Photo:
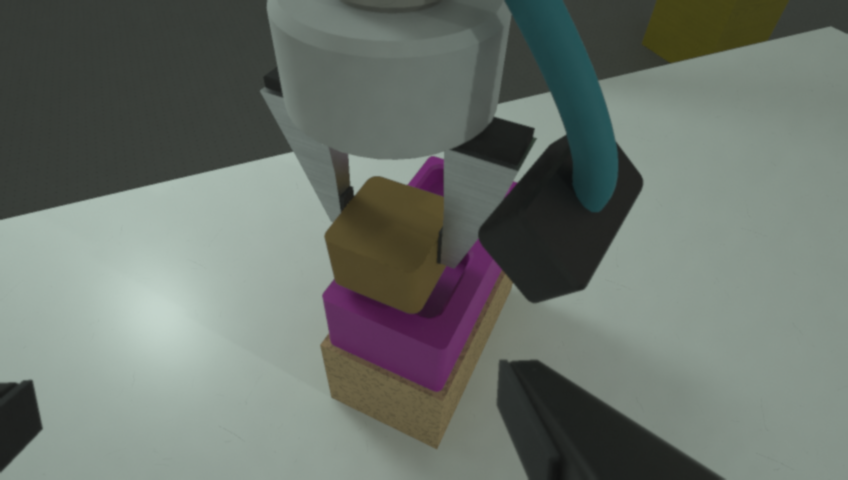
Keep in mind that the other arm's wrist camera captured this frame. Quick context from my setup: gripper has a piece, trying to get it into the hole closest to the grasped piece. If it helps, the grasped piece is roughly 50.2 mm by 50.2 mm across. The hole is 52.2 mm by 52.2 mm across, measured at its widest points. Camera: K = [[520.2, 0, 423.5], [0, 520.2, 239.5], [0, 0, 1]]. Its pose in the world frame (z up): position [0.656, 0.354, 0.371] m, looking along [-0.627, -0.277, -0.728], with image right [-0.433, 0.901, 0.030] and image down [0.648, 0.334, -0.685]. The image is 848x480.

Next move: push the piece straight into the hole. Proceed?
Not yet. Swing the piece's top 2° right and 3° farther from the camera, pivoting on its bottom. Shift the piece 8.8 mm right and 5.1 mm farther from the camera. Then guide it straight in.
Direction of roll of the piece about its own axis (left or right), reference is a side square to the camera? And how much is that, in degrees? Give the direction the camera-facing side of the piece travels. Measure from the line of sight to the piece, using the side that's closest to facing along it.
32° left
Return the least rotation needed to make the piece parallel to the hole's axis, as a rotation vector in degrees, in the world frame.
[-1, -4, 0]
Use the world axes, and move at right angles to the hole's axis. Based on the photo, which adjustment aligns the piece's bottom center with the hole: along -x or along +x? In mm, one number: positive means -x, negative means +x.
8.6
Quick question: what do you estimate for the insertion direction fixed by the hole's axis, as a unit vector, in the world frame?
[0.00, 0.00, -1.00]
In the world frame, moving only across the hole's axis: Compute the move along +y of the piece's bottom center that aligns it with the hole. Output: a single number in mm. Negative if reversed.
5.5
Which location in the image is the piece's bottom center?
(395, 263)
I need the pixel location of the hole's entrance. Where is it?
(412, 266)
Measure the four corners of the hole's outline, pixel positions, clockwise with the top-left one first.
(392, 221), (473, 251), (435, 319), (346, 282)
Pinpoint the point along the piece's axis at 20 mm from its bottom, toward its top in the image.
(393, 239)
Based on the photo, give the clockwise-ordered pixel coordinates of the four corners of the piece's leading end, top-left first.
(377, 217), (457, 246), (417, 317), (330, 281)
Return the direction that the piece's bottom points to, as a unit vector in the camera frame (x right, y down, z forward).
[0.01, 0.65, 0.76]
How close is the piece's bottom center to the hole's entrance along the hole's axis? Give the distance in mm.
8.3 mm
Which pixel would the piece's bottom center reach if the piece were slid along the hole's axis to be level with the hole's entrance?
(395, 273)
